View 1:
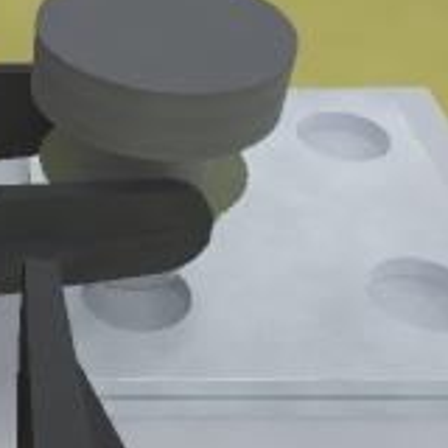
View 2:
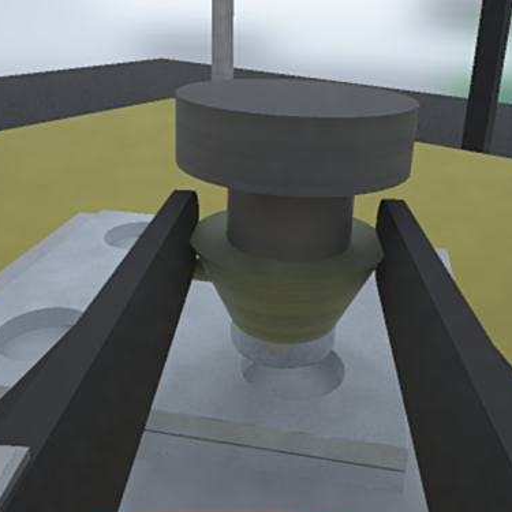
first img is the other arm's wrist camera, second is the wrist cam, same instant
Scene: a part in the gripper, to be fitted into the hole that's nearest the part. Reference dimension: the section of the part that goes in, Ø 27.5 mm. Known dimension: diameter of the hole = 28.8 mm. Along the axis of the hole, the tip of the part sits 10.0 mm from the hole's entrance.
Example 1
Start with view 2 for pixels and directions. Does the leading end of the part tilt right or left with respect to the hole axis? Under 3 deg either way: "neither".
neither

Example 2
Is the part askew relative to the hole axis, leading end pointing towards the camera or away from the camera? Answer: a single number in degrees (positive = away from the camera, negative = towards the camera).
-2

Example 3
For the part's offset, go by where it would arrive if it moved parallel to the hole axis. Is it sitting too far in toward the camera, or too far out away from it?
Too far in toward the camera

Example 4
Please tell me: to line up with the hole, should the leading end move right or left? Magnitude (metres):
0.003 m right

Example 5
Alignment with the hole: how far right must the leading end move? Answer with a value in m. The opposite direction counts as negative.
0.003

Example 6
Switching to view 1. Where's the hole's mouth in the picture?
(136, 293)

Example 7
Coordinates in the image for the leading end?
(127, 257)

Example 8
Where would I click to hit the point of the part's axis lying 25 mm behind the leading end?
(140, 177)

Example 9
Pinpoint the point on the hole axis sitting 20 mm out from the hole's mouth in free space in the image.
(144, 233)

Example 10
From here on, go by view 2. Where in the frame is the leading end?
(282, 339)

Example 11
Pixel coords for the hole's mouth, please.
(292, 366)

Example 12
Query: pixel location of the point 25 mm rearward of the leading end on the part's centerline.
(287, 253)

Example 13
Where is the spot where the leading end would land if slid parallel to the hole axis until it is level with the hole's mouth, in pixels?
(280, 371)

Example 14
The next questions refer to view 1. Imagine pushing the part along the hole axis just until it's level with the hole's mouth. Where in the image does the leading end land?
(123, 286)

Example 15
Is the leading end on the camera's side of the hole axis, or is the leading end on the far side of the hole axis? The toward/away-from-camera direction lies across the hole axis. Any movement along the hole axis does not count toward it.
far side

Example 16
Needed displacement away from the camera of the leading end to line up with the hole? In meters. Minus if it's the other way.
-0.002
